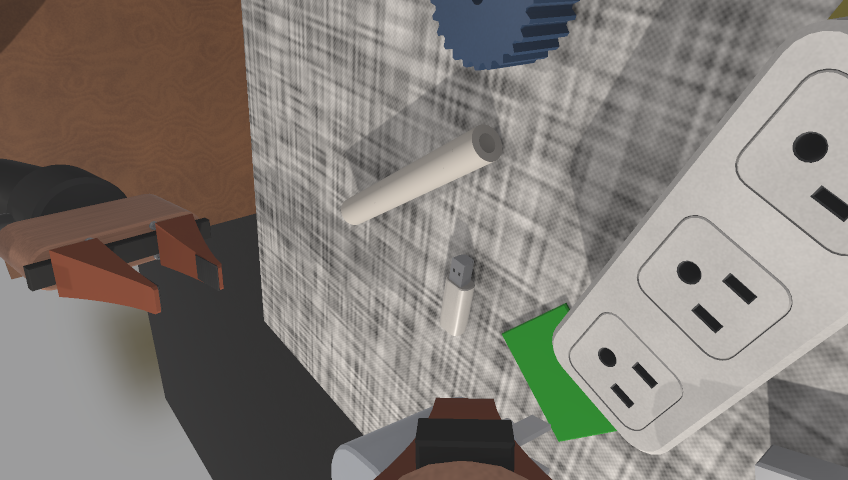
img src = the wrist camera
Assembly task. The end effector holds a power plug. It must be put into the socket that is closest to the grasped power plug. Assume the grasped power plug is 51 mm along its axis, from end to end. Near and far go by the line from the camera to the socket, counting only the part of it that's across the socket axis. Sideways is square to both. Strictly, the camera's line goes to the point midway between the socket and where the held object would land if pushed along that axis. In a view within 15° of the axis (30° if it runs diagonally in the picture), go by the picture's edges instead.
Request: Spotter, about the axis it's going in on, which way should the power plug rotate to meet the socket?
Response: Clockwise
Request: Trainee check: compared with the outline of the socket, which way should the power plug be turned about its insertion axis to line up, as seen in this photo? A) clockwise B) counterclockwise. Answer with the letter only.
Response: A
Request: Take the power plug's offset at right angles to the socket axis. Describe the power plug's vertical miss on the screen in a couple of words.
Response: Too far up
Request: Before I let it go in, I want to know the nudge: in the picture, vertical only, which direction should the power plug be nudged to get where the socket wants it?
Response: Down
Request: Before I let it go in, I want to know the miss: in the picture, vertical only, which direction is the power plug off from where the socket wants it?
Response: Up
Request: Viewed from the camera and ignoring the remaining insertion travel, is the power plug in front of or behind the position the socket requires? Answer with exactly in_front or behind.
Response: behind
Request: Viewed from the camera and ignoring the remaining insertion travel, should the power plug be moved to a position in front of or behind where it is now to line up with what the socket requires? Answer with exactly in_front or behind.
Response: in_front
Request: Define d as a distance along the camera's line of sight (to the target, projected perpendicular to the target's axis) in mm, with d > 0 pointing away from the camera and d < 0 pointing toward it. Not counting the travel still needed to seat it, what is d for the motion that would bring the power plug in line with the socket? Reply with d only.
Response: -1.9
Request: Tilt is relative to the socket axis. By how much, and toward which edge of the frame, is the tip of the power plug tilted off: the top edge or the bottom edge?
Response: 6° toward the bottom edge
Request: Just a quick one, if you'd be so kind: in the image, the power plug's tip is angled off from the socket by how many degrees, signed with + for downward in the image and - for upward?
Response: +6°
